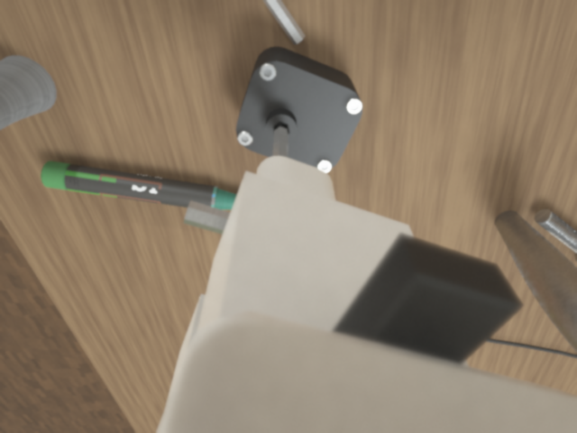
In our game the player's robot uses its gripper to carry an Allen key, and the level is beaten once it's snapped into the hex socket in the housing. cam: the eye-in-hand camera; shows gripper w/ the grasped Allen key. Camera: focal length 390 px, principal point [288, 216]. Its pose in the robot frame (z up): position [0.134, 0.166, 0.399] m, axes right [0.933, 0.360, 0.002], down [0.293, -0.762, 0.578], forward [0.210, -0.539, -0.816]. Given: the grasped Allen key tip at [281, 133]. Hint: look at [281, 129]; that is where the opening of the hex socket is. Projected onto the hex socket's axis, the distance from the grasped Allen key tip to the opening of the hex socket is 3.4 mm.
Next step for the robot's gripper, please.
It's lined up and straight, so push it straight in.
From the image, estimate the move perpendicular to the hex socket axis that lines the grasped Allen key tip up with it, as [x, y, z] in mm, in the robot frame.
[0.0, -0.1, 0.0]
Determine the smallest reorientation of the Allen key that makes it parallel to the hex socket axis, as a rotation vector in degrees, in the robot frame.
[0, 0, 0]
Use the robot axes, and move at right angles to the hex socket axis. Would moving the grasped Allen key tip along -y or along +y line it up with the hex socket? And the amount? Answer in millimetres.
0.1 mm -y
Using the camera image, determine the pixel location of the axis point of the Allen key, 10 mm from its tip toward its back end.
[280, 143]
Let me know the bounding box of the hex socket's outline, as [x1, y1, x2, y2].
[274, 122, 288, 136]
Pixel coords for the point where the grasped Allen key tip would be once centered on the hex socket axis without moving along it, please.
[281, 133]
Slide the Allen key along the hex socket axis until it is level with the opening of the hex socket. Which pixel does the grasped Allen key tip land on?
[281, 129]
